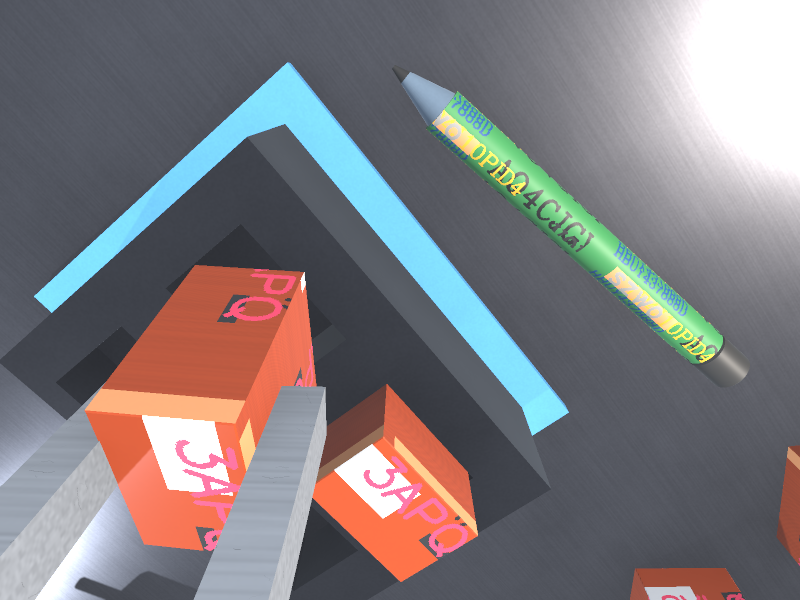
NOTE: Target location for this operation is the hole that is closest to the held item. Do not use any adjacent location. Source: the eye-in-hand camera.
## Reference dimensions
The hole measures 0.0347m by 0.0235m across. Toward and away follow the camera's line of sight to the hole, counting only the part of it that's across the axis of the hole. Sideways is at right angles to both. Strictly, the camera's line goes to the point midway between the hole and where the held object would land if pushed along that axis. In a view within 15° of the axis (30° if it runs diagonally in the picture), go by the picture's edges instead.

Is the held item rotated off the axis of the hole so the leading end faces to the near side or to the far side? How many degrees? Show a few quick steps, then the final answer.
Leading end at (261, 334)
30 mm back along its center line: (207, 444)
If it were straight, that would be at (217, 409)
The difference has a component of 39.6 px to the far side
At about 5.06 px/mm, that's 39.6 / 5.06 = 7.8 mm
Its rear end leans asin(7.8 / 30) = 15° that way, so its leading end points to the near side
=> 15° to the near side
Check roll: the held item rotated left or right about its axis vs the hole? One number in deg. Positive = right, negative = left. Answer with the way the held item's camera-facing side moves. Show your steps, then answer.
Across its leading end, its midline runs from (211, 330) to (311, 337)
Matched to the hole, that would run from (228, 356) to (296, 309)
So it's rolled about 40° right
=> 40
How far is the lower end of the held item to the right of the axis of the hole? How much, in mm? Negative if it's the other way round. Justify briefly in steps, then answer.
Leading end at (261, 334), hole at (257, 314)
Gap along the axis ≈ 9.2 mm
Pushed straight in, it lands at (270, 317)
Its miss has a component of 13.0 px right
Scale that way ≈ 4.48 px/mm
Offset = 13.0 / 4.48 = 2.9 mm
=> 2.9
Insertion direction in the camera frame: [0.01, -0.36, 0.93]
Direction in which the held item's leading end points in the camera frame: [0.11, -0.57, 0.81]
